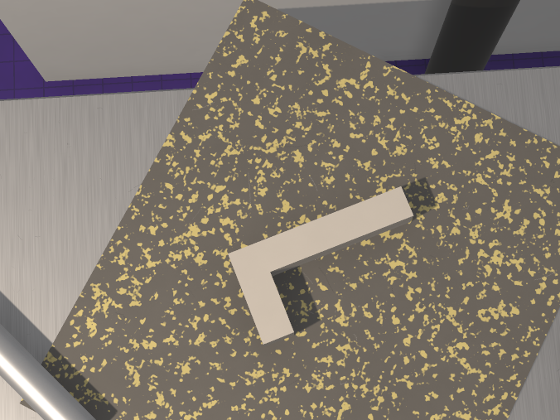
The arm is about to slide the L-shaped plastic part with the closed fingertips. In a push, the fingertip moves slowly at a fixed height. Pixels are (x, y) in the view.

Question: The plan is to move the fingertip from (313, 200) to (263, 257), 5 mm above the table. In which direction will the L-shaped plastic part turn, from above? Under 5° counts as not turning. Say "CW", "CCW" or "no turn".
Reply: CCW
